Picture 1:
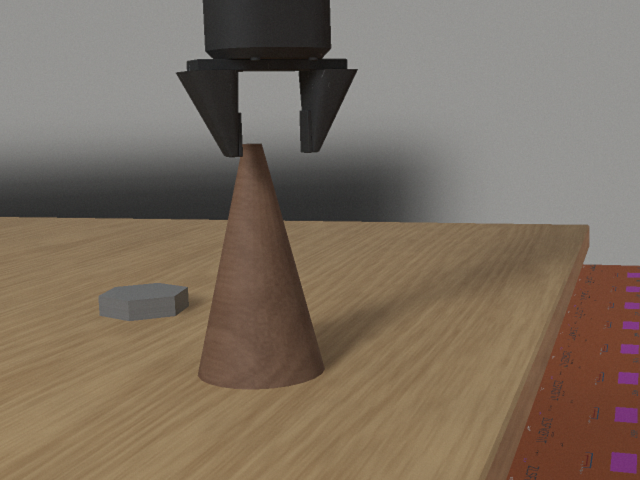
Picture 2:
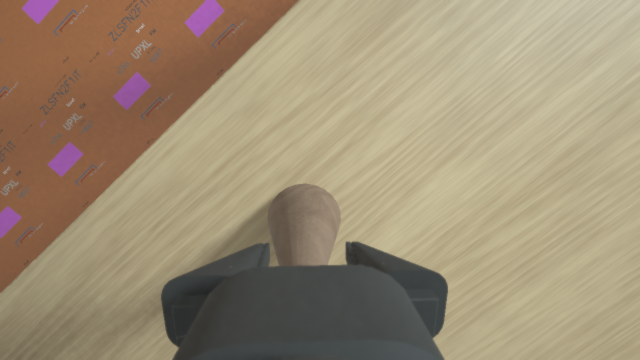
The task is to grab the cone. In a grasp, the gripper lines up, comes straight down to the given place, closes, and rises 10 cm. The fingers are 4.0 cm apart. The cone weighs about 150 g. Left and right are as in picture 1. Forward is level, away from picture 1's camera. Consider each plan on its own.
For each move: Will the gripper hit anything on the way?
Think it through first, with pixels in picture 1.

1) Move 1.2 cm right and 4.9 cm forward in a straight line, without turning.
Path of the gripper's tip: (272, 154) to (296, 149)
Height above the table: 13.1 cm to 13.1 cm
After 3.1 cm, a finger hits the cone at (252, 152).
Answer: Yes

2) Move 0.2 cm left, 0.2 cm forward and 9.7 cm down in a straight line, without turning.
Path of the gripper's tip: (272, 154) to (276, 326)
Height above the table: 13.1 cm to 3.4 cm
After 5.8 cm, the body of the gripper hits the cone at (257, 156).
Answer: Yes

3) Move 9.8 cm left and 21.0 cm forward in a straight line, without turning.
Path of the gripper's tip: (272, 154) to (160, 144)
Height above the table: 13.1 cm to 13.1 cm
Nothing is in the way.
Answer: No

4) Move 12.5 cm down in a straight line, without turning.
Path of the gripper's tip: (272, 154) to (280, 373)
Height above the table: 13.1 cm to 0.7 cm
After 6.5 cm, the body of the gripper hits the cone at (259, 168).
Answer: Yes
